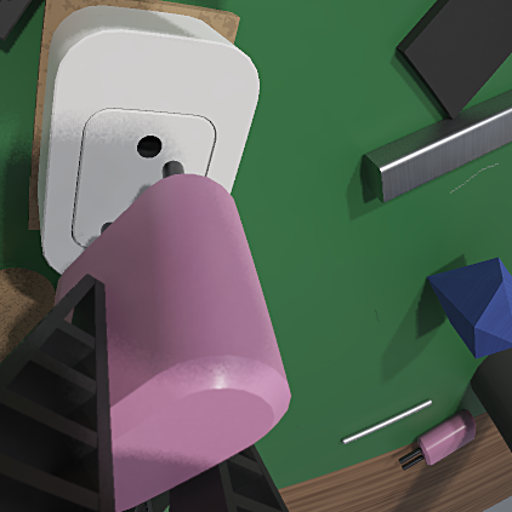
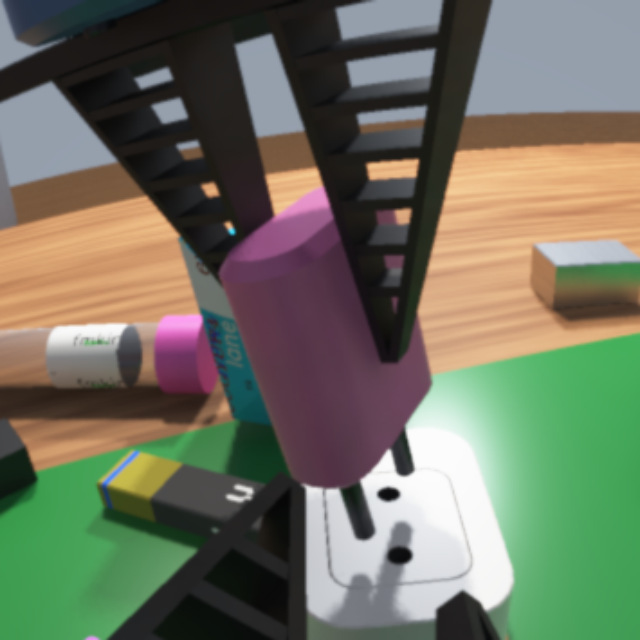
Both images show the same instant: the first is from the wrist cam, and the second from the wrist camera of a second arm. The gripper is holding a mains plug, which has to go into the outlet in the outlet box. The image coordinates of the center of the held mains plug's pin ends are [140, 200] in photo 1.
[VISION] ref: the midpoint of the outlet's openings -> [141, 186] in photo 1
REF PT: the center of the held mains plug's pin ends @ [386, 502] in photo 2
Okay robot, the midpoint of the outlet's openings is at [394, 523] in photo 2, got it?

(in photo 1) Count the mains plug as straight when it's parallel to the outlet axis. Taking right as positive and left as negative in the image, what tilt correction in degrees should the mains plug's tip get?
-9°

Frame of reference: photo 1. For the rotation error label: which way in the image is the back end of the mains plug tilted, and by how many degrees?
Left, 9°

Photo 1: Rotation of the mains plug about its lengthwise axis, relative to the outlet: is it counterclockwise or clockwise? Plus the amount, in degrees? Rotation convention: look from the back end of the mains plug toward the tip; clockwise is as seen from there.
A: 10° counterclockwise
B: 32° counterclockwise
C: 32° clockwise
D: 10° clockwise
C

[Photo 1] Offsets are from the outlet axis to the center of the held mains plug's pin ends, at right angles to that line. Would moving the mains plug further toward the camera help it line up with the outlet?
No

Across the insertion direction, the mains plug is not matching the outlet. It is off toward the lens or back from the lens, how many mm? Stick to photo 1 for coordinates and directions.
Toward the lens, 0.7 mm.

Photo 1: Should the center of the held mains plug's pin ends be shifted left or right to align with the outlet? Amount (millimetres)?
right, 1.2 mm

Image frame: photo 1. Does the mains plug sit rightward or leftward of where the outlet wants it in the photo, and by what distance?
Leftward, 1.2 mm

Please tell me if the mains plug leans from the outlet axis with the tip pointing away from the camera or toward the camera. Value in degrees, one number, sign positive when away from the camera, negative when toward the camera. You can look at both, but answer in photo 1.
6

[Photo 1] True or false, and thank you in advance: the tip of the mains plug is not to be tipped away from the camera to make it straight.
True
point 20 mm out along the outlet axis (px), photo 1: [163, 242]
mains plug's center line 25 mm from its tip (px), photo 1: [143, 276]
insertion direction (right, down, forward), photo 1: [-0.19, -0.65, 0.73]
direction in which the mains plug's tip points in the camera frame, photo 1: [-0.01, -0.63, 0.78]
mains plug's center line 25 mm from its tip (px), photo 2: [357, 398]
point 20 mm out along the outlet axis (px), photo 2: [392, 443]
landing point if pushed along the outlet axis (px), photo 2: [387, 523]
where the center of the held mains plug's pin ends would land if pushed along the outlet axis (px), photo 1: [135, 185]

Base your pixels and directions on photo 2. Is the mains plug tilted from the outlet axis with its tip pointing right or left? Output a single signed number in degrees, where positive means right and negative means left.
11

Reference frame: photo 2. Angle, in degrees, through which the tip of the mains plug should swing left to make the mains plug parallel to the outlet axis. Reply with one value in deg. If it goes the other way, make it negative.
11
